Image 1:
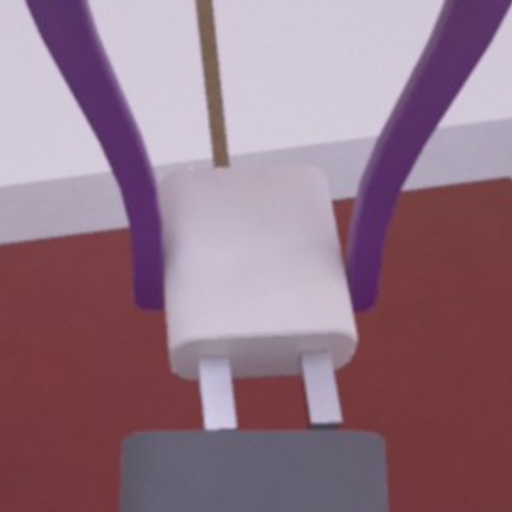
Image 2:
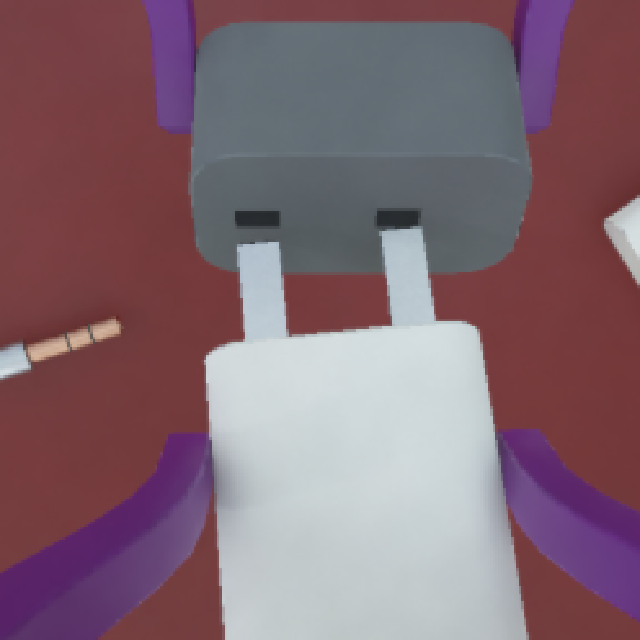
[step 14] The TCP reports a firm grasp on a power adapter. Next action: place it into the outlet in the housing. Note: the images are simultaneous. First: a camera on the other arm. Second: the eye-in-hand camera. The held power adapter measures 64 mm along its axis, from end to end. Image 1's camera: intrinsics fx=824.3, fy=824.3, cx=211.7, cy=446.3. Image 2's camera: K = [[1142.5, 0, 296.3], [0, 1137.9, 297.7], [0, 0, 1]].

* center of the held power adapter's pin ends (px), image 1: [273, 431]
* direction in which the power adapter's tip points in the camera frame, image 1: [0.09, 0.90, -0.42]
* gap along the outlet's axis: 0.37 cm
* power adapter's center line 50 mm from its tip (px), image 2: [366, 564]
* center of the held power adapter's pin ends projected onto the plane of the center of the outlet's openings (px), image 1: [273, 449]
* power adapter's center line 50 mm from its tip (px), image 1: [248, 240]
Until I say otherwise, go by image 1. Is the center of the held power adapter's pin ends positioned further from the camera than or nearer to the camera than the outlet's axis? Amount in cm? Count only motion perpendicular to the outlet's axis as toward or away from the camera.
0.00 cm
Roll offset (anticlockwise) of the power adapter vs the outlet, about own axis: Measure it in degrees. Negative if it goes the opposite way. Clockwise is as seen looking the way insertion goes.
3.0
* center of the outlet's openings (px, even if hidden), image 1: [274, 449]
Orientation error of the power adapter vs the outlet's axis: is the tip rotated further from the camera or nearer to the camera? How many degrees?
nearer, 11.1°
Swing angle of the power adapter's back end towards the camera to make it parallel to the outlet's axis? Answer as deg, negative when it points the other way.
11.1
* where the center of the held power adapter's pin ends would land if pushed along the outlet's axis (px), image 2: [328, 218]
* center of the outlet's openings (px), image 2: [327, 218]
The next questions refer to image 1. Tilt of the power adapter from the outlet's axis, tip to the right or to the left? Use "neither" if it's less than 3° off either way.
right
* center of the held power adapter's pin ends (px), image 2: [329, 238]
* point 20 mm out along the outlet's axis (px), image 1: [272, 357]
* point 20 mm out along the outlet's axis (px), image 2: [330, 328]
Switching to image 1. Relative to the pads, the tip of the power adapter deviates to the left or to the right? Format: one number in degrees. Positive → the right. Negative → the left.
4.8
